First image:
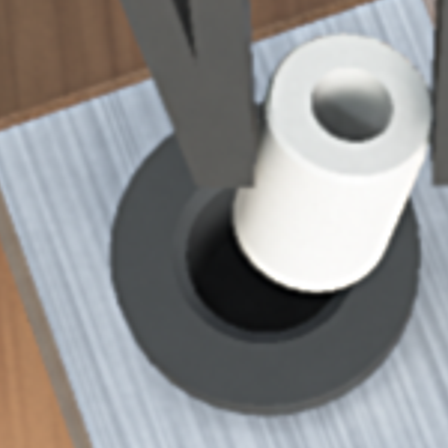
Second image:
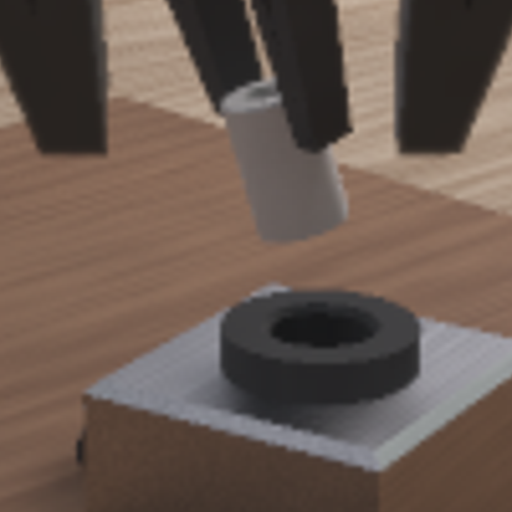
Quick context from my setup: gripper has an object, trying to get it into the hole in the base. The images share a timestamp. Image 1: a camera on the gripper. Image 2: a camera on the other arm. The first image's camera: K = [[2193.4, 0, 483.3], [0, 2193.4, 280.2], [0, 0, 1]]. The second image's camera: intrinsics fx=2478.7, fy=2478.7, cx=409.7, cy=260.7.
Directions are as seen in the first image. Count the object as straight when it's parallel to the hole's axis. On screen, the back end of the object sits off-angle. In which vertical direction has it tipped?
Up
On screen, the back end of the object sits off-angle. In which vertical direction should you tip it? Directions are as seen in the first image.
Down
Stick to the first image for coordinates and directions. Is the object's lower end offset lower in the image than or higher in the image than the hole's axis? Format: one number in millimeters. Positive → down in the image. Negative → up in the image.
0
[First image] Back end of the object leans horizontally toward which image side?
Right
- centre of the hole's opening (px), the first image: (265, 251)
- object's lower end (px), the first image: (311, 218)
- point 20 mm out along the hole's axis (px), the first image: (256, 197)
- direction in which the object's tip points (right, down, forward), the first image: [-0.22, 0.41, 0.88]
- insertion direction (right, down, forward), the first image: [-0.06, 0.20, 0.98]
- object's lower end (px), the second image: (303, 223)
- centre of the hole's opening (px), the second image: (320, 324)
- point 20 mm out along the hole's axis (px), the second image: (323, 185)
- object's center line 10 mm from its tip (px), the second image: (284, 156)
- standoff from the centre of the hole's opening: 13 mm
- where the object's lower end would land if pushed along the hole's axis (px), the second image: (302, 315)
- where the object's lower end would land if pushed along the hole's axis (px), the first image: (314, 253)
